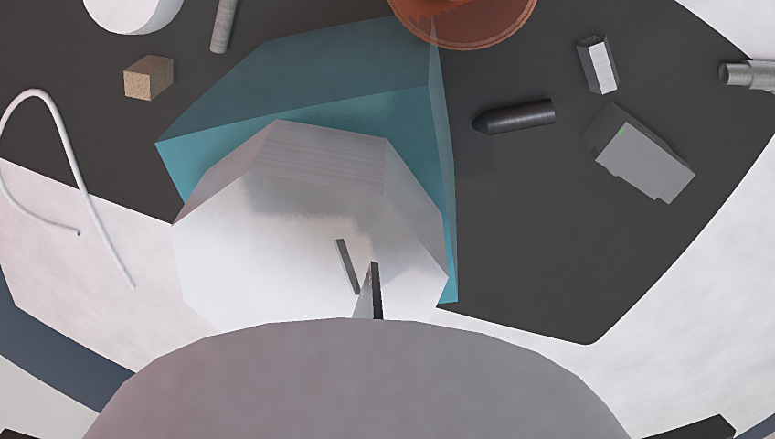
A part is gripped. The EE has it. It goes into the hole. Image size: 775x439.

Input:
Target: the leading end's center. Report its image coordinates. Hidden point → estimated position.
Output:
[361, 300]
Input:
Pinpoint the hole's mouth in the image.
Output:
[349, 270]
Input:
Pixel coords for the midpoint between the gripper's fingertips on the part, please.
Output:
[358, 352]
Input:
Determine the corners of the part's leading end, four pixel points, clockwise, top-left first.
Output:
[370, 260], [378, 262], [352, 336], [345, 335]
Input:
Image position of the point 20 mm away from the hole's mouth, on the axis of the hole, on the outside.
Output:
[342, 321]
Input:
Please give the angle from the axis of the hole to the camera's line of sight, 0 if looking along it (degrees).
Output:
45 degrees
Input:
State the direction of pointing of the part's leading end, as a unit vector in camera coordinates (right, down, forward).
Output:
[-0.04, -0.26, 0.97]
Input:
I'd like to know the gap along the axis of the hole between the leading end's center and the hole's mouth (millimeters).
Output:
15 mm
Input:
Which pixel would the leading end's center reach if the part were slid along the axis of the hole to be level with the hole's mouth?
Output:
[364, 263]
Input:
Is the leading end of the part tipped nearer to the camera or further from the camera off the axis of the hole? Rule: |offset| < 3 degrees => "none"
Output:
further
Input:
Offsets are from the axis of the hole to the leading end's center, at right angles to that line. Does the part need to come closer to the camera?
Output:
No.
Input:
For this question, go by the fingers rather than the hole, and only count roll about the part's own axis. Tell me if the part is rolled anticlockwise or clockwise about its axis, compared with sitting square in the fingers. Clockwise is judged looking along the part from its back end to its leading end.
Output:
clockwise
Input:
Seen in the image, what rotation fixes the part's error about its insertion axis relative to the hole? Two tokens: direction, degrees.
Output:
anticlockwise 29
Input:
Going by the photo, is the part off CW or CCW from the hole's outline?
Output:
It's off 29° CW.
